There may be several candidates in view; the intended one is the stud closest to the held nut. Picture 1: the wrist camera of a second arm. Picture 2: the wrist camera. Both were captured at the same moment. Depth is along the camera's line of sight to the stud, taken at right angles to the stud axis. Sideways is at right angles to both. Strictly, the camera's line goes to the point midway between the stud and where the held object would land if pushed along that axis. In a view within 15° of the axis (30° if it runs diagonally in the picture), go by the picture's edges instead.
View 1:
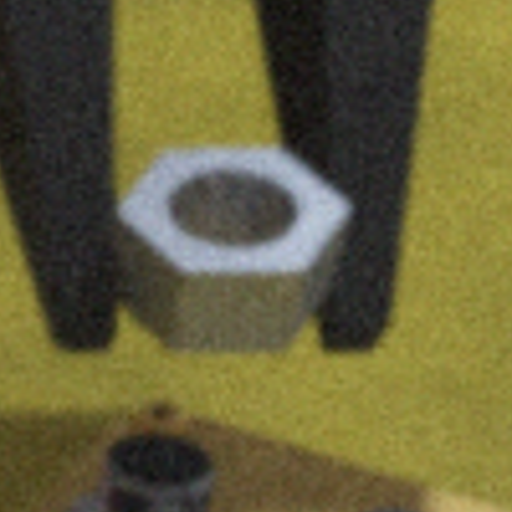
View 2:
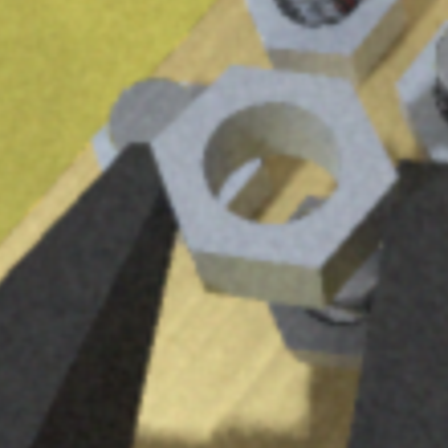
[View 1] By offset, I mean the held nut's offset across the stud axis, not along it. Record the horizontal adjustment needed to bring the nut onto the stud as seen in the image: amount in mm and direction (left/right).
2 mm left
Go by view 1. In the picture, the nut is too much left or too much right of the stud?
Too much right
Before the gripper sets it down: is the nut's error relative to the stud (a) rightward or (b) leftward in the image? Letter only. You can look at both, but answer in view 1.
a
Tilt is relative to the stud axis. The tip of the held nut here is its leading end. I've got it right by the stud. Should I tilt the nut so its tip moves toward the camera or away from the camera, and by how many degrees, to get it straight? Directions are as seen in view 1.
Tip toward the camera, 10°
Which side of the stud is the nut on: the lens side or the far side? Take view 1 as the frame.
the far side
